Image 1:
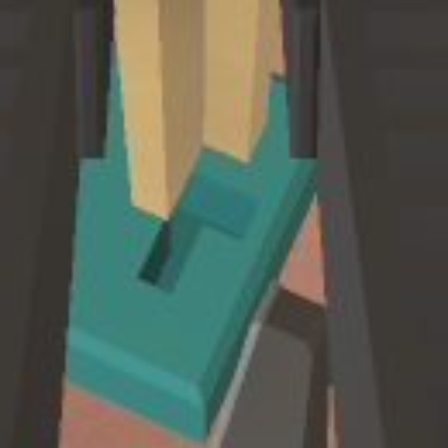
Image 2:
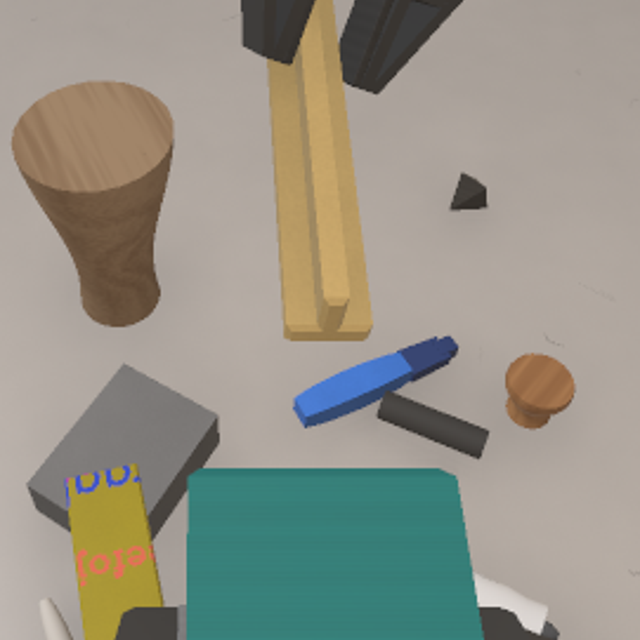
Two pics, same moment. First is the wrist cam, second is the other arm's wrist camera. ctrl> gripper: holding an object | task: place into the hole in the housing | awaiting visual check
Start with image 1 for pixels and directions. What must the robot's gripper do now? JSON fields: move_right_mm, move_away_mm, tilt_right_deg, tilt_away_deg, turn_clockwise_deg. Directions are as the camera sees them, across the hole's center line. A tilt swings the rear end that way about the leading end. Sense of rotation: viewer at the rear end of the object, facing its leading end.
{"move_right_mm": 0.0, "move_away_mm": -0.1, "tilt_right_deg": 0, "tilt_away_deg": 0, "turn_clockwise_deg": 0}
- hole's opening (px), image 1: (180, 230)
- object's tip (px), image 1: (178, 155)
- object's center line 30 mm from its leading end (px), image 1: (175, 50)
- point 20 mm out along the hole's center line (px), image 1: (178, 177)
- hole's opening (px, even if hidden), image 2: (349, 503)
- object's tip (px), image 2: (331, 323)
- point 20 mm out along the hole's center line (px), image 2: (336, 366)
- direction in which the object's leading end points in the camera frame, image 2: [0.00, 0.83, -0.56]
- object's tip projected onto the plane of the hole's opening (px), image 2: (348, 504)
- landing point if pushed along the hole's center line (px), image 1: (180, 229)
